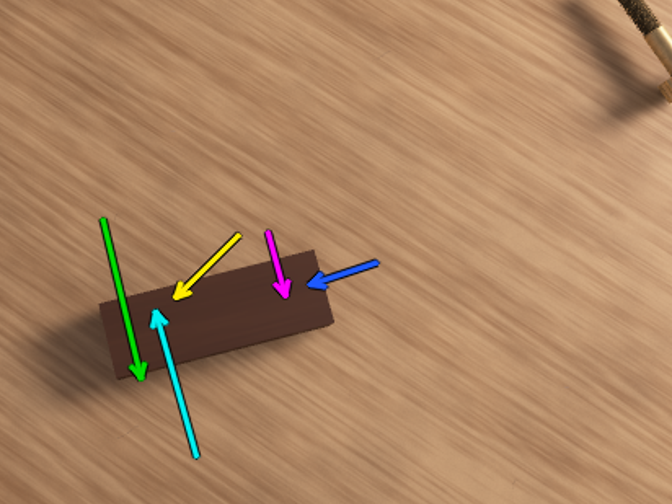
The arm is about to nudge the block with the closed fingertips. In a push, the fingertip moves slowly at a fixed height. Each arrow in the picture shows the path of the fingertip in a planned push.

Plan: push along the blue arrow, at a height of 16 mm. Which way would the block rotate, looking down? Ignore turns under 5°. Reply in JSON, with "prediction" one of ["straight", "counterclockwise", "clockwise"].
{"prediction": "straight"}
